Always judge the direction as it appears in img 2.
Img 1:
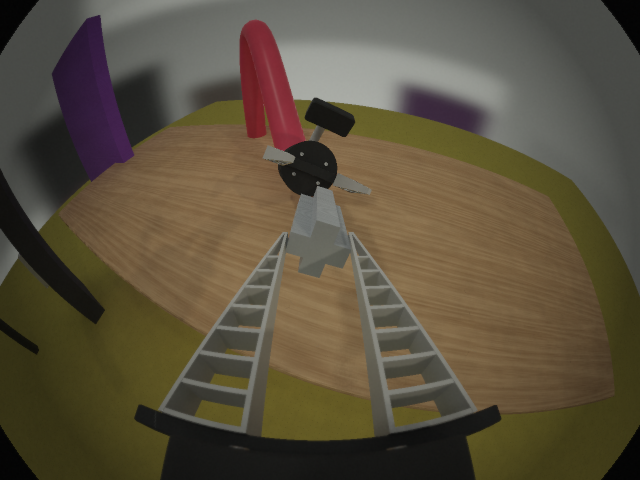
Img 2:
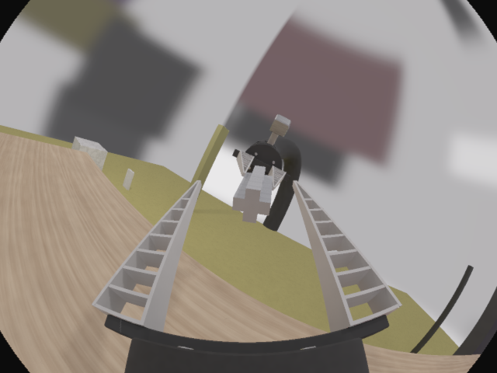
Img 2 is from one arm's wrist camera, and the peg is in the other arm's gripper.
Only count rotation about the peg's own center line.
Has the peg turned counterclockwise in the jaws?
Yes
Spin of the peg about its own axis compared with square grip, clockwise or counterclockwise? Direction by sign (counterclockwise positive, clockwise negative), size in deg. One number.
18
